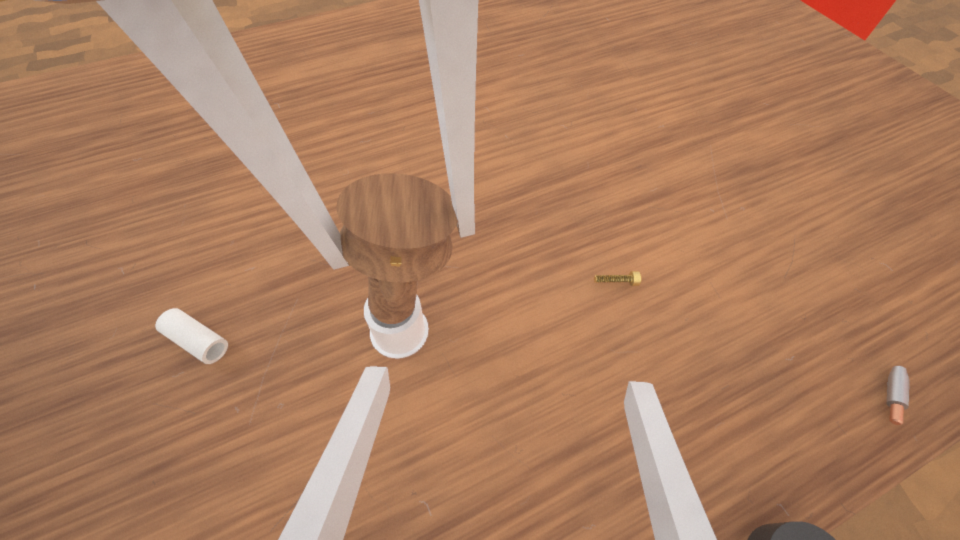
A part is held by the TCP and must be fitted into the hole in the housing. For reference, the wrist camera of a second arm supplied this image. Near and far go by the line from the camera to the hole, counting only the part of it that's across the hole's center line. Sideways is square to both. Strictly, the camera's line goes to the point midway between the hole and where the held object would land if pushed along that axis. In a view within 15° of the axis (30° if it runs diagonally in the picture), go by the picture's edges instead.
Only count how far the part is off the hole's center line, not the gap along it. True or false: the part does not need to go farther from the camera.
False
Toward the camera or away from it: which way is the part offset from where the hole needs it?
Toward
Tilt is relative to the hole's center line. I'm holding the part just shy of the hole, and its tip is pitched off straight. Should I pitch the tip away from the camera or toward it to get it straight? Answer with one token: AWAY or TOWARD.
AWAY
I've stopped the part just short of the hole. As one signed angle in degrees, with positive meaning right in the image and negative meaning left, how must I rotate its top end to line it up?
-14°
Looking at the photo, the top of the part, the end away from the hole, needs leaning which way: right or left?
left
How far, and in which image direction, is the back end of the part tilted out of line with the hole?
14° to the right
